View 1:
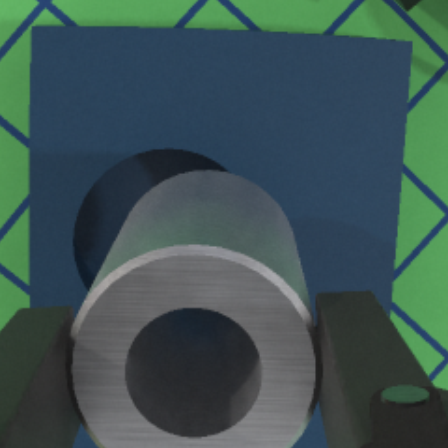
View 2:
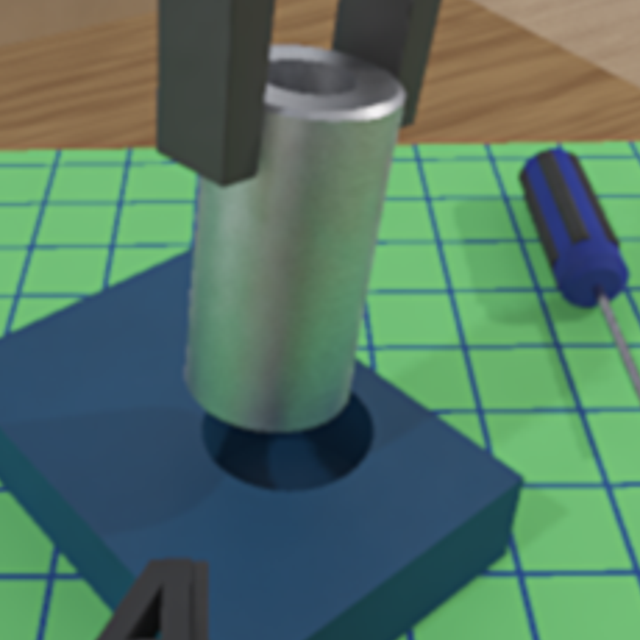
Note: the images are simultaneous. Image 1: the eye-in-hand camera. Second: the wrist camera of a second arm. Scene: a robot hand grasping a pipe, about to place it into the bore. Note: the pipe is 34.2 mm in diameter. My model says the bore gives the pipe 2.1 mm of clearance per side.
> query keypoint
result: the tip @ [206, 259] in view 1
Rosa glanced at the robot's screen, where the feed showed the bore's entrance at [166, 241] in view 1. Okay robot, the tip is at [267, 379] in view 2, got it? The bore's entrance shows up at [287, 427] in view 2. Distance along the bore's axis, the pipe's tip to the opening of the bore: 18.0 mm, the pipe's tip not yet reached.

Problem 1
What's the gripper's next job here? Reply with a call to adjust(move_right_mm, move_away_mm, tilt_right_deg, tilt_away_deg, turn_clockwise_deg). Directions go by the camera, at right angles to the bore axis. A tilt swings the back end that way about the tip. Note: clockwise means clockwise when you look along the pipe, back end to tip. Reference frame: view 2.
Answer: adjust(4.4, 4.3, -6, -6, 0)
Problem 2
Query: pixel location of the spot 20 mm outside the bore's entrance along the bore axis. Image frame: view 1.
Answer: [175, 263]
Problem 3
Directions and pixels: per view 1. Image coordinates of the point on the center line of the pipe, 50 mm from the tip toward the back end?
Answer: [197, 340]
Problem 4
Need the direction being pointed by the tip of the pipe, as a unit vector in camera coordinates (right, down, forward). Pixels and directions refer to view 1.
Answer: [-0.10, -0.36, 0.93]
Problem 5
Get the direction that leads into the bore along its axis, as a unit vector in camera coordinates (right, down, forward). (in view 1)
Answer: [-0.25, -0.35, 0.90]
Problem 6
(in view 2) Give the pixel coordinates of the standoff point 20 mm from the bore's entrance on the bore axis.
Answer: [288, 358]
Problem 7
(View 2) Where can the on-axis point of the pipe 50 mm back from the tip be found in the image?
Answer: [296, 154]
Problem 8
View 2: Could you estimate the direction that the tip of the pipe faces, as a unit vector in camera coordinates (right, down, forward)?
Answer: [-0.09, 0.82, 0.57]
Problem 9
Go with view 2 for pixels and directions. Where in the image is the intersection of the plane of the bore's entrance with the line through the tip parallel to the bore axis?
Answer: [267, 440]
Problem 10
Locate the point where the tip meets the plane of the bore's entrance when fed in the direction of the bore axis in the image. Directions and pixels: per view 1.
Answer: [195, 239]
